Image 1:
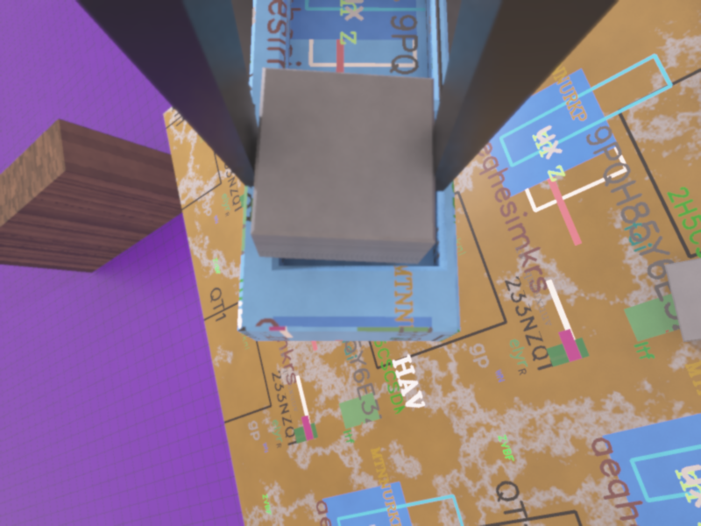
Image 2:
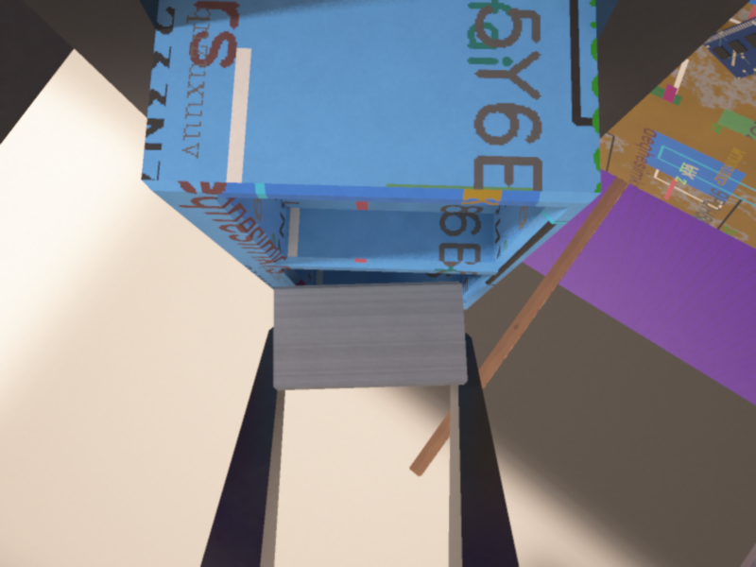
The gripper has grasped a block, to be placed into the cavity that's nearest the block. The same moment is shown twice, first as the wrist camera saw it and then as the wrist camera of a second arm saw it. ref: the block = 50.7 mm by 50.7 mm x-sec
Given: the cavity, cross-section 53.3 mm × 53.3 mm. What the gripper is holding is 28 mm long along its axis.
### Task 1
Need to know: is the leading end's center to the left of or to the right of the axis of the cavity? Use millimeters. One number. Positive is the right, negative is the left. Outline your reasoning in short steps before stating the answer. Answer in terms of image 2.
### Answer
Leading end at (368, 296), cavity at (387, 288)
Gap along the axis ≈ 2.7 mm
Pushed straight in, it lands at (368, 288)
Its miss has a component of 19.1 px to the left
Scale that way ≈ 3.21 px/mm
Offset = 19.1 / 3.21 = 6.0 mm
=> -6.0

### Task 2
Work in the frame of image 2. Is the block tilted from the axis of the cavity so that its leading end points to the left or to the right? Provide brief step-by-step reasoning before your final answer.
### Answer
Leading end at (368, 296)
20 mm back along its center line: (369, 361)
If it were straight, that would be at (365, 361)
The difference has a component of 4.2 px to the right
At about 3.27 px/mm, that's 4.2 / 3.27 = 1.3 mm
Its rear end leans asin(1.3 / 20) = 4° that way, so its leading end points to the left
=> Left

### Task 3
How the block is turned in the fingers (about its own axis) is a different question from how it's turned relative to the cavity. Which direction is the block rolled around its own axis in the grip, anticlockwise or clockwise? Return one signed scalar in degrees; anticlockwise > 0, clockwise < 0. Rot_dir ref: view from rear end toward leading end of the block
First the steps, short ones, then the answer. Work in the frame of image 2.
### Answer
Across its leading end, its midline runs from (289, 298) to (446, 294)
Square in the fingers, that would run from (289, 298) to (446, 294)
So it's rolled about 0°
=> 0

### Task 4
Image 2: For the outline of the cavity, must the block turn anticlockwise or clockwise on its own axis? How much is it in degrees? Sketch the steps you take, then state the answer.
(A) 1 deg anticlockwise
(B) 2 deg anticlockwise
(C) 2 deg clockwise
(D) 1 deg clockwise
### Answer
Across its leading end, its midline runs from (289, 298) to (446, 294)
Matched to the cavity, that would run from (289, 299) to (446, 294)
So it's rolled about 2° clockwise
=> B
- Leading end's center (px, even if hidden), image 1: (341, 186)
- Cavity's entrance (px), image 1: (359, 187)
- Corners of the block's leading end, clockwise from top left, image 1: (272, 115), (414, 123), (414, 261), (262, 254)
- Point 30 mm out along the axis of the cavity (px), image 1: (361, 149)
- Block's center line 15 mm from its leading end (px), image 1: (344, 168)
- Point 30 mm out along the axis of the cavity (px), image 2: (384, 386)
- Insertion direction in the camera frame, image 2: [0.03, -0.99, 0.16]
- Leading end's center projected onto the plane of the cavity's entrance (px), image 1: (341, 189)

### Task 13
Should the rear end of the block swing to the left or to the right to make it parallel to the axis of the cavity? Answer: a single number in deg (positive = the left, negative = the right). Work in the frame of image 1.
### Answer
4

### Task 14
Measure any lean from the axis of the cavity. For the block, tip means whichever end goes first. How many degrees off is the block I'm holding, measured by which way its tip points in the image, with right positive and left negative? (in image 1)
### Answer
-4°
